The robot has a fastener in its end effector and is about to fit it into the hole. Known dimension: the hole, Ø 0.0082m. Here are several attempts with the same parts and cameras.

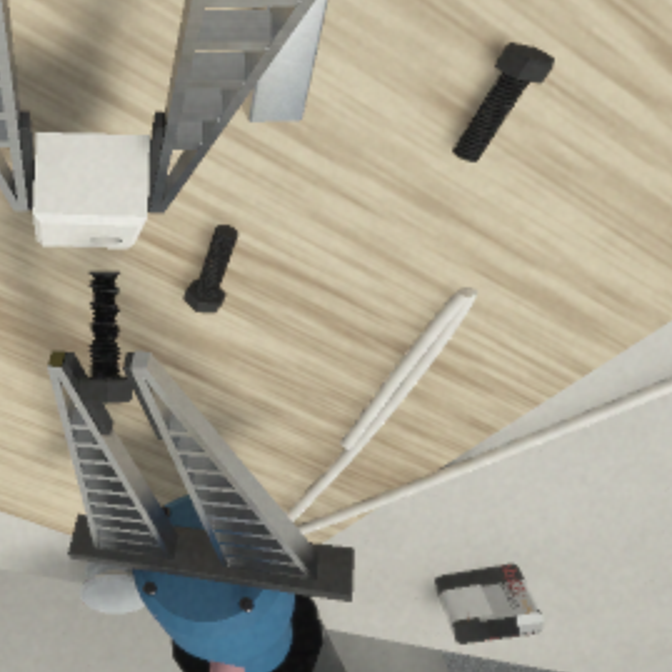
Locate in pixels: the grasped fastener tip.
(104, 271)

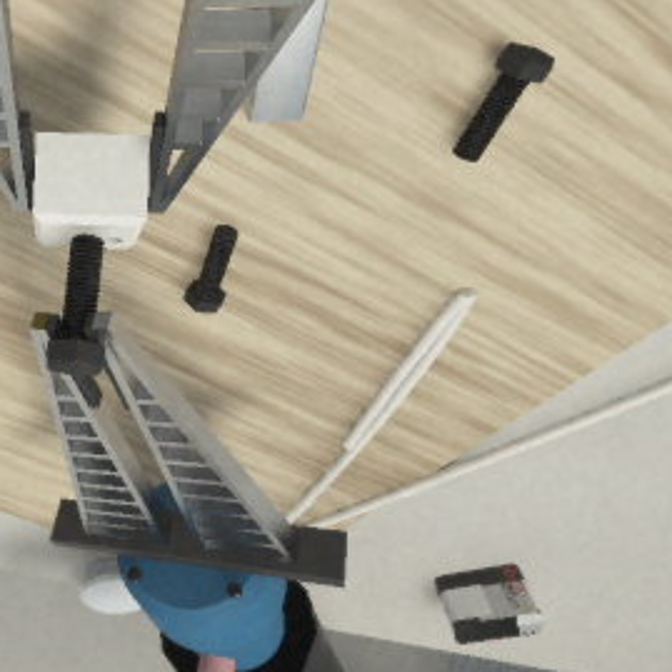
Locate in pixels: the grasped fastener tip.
(87, 240)

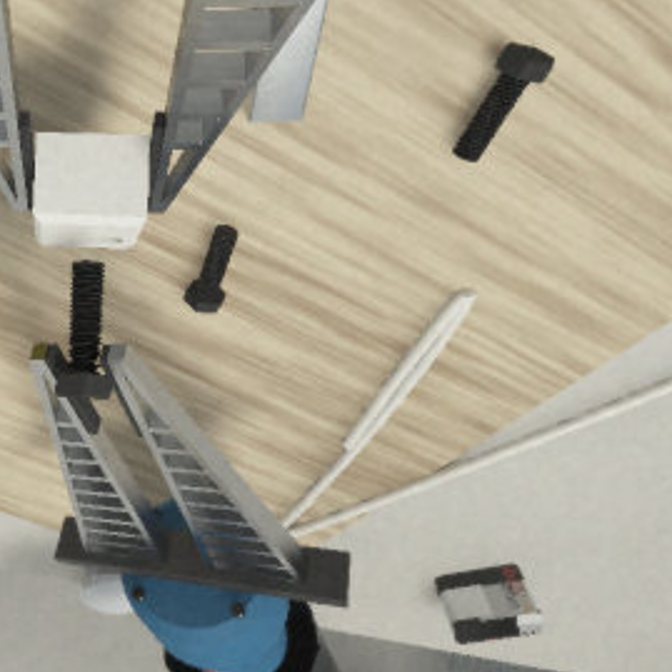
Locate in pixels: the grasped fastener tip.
(88, 263)

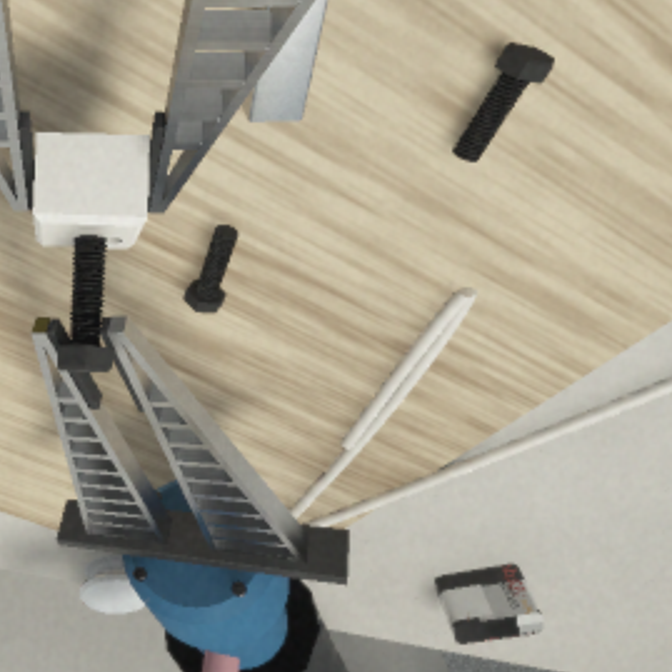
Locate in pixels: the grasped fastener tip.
(90, 238)

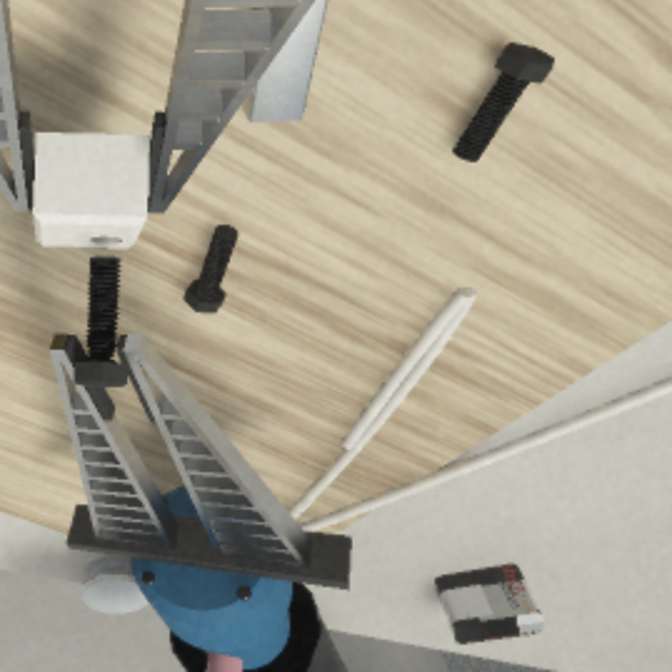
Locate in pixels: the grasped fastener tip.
(105, 258)

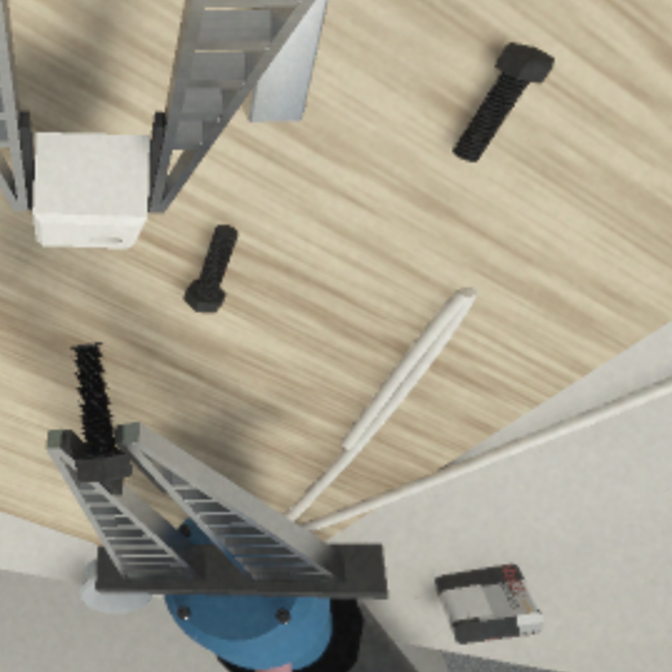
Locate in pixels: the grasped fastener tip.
(86, 344)

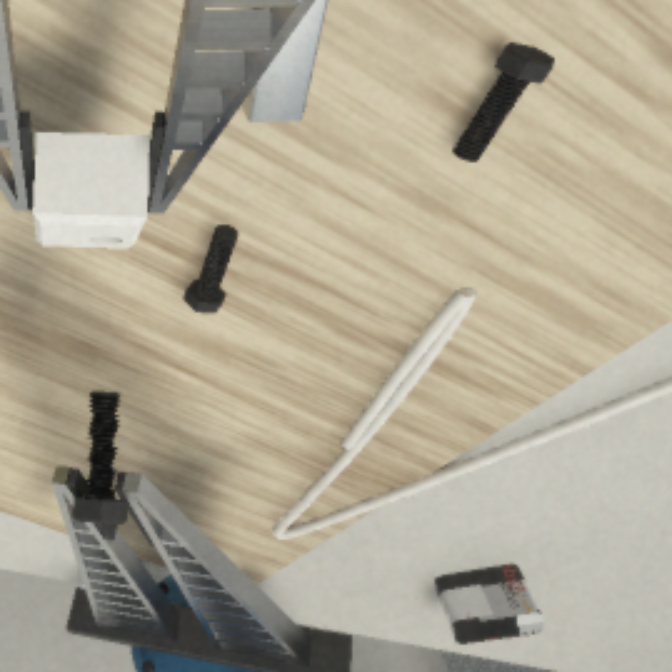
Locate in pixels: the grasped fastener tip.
(105, 392)

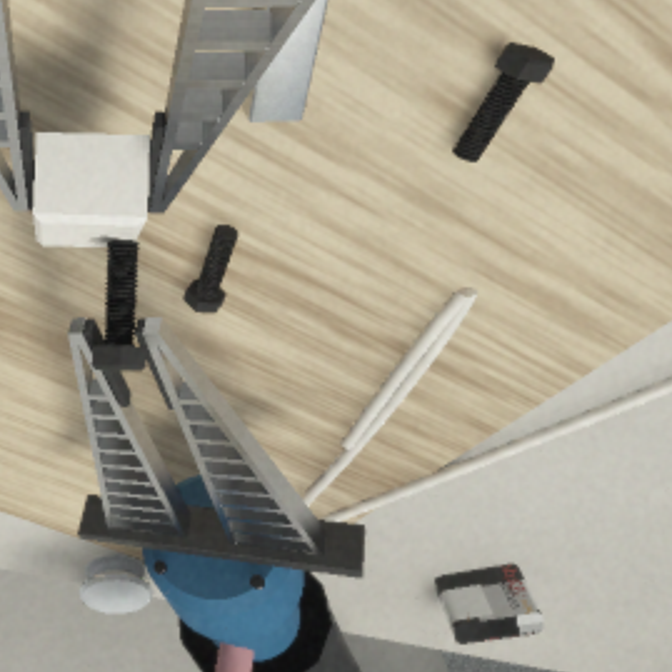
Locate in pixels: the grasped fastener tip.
(123, 242)
